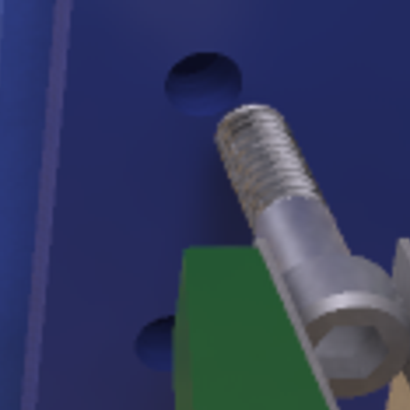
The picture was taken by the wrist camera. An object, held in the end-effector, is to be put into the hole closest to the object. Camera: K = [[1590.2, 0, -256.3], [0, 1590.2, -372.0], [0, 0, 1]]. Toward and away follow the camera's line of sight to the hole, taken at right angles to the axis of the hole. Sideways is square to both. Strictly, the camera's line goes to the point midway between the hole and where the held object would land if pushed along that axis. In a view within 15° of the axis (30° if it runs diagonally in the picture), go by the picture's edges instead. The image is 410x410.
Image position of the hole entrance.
[203, 84]

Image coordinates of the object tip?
[250, 132]

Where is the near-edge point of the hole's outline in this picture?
[190, 55]

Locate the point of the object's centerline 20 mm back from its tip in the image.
[335, 320]

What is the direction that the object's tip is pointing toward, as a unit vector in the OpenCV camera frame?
[0.00, -0.36, 0.93]

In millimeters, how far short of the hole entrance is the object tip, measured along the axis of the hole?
1.8 mm

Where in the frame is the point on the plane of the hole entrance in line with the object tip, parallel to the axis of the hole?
[244, 118]

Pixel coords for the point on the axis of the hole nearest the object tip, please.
[209, 98]

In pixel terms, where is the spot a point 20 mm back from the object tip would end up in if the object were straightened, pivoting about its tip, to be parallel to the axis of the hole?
[336, 317]

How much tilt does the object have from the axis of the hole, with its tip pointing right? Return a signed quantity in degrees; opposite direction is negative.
0

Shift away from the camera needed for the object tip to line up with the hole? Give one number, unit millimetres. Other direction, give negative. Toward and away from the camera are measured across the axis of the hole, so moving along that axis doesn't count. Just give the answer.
-4.6

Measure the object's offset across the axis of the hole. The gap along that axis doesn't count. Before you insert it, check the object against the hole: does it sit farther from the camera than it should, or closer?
Farther
